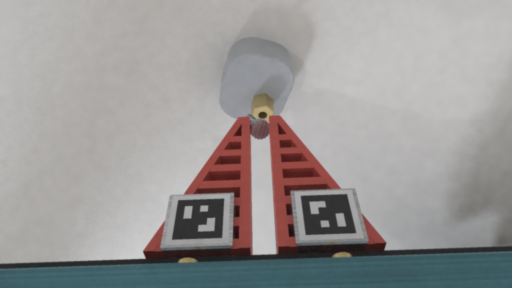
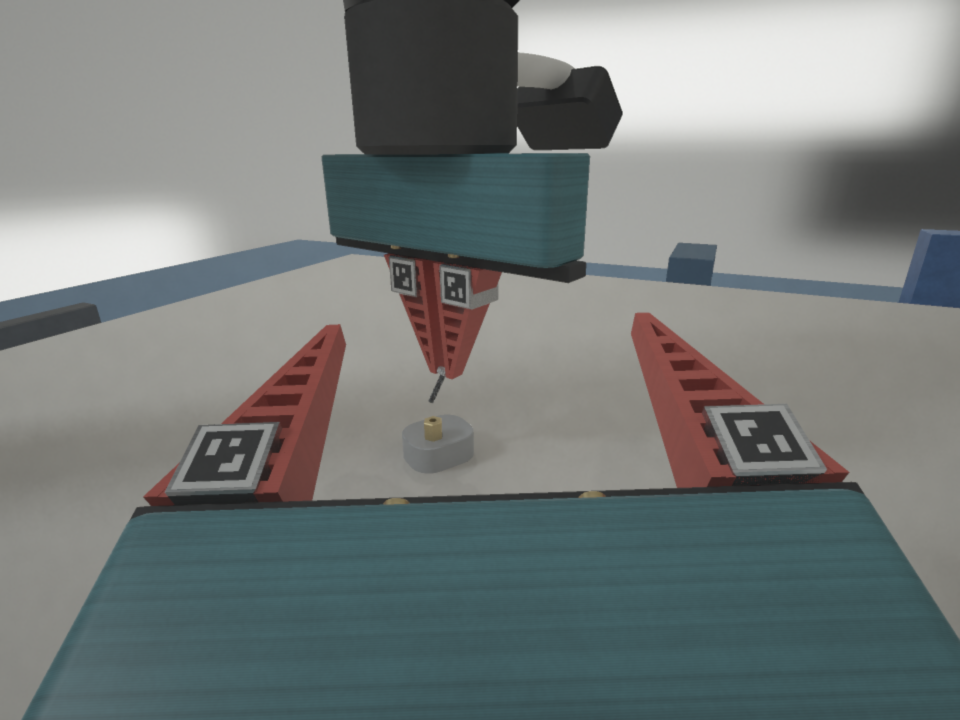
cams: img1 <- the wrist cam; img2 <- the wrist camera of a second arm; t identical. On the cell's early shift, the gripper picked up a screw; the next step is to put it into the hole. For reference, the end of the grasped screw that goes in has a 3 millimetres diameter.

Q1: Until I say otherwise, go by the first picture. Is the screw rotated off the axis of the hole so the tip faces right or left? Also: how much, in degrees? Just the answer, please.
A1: left, 13°

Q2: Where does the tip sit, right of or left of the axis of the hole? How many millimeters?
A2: left, 5.3 mm

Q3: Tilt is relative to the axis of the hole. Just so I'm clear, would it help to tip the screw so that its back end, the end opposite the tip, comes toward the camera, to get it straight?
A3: No

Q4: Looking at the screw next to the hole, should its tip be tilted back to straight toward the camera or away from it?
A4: Its tip should be tilted back toward the camera.

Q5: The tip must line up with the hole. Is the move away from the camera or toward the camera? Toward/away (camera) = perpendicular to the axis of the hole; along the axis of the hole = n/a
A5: away
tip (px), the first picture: [249, 117]
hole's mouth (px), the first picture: [262, 115]
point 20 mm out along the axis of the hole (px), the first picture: [264, 149]
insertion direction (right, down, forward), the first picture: [-0.02, -0.68, 0.74]
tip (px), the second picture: [430, 402]
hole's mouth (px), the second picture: [432, 420]
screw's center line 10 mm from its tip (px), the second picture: [438, 383]
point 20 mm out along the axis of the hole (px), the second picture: [430, 382]
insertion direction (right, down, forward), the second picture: [0.01, 0.93, 0.37]
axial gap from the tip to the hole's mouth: 6.4 mm
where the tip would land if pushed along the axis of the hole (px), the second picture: [431, 413]
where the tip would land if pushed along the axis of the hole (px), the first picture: [249, 107]
